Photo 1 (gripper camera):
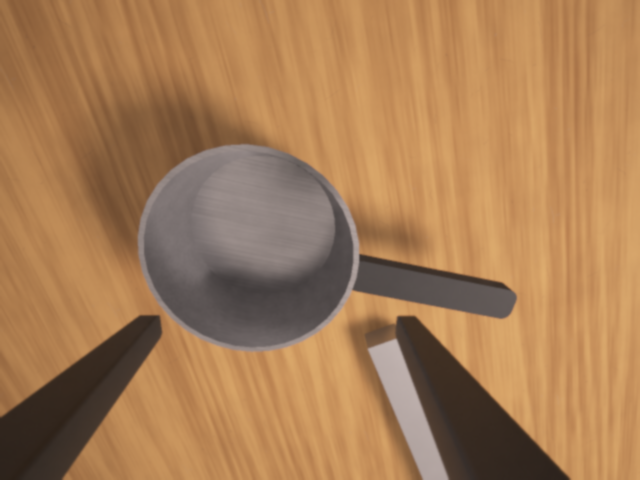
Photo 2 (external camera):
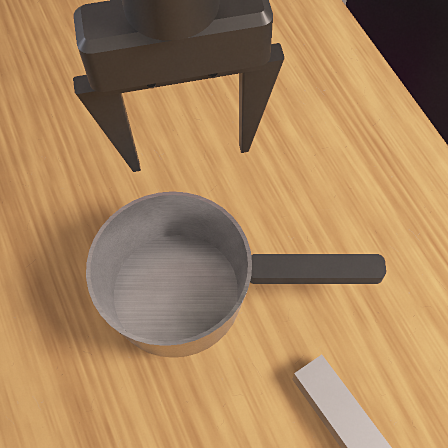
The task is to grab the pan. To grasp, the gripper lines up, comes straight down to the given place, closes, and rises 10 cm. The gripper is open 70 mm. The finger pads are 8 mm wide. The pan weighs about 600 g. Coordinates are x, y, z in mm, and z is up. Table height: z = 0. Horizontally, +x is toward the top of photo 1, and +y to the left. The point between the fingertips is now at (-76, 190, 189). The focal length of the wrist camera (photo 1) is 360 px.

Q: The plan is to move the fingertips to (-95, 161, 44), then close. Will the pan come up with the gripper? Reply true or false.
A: true

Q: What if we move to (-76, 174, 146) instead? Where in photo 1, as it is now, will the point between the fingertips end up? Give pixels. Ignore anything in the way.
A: (326, 269)

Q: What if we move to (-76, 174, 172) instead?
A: (330, 298)
